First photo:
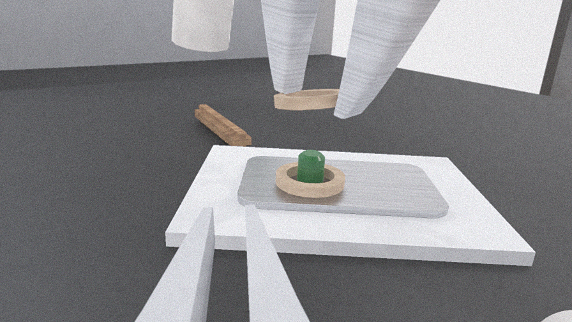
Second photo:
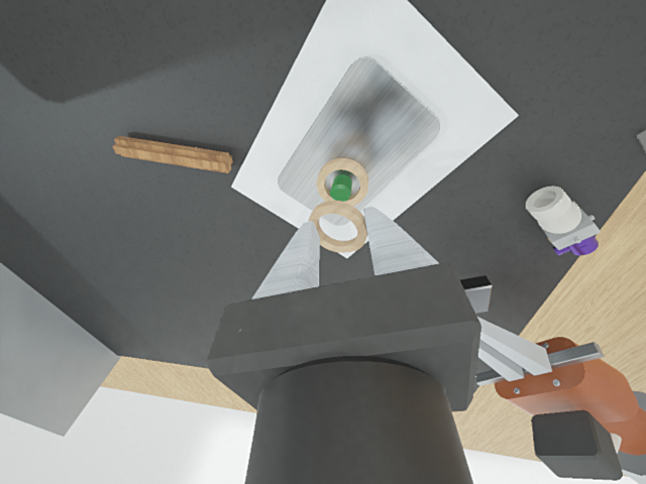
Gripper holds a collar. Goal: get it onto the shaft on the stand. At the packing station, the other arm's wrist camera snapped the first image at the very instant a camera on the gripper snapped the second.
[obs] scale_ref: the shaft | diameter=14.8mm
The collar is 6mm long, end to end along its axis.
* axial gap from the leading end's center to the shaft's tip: 28 mm
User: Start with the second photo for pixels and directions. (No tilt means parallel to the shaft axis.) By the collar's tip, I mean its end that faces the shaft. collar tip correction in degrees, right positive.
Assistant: -8
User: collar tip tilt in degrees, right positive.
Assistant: 8
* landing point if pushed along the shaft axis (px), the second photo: (343, 200)
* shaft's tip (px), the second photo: (340, 195)
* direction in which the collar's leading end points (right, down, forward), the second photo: [0.31, -0.67, 0.67]
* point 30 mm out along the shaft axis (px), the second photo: (334, 221)
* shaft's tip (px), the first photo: (312, 153)
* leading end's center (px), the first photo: (312, 104)
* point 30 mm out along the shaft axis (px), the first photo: (316, 98)
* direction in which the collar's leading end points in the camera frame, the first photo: [0.07, 0.97, 0.25]
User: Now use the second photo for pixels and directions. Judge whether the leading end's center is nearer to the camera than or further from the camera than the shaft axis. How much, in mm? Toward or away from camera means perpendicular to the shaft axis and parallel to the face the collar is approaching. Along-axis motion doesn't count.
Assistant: 4 mm further
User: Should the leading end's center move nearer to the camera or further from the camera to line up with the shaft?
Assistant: nearer
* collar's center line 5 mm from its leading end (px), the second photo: (336, 230)
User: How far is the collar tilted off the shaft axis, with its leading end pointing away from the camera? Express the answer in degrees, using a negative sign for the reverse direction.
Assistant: -3
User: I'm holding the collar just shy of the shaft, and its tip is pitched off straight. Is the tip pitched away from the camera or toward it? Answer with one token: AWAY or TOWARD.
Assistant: TOWARD
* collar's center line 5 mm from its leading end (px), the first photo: (311, 94)
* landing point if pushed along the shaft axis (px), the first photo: (308, 155)
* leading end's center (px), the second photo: (338, 225)
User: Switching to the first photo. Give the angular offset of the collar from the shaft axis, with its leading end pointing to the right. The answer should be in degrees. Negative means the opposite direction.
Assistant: 7
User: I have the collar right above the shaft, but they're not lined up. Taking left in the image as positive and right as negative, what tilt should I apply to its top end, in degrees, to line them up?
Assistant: -7°
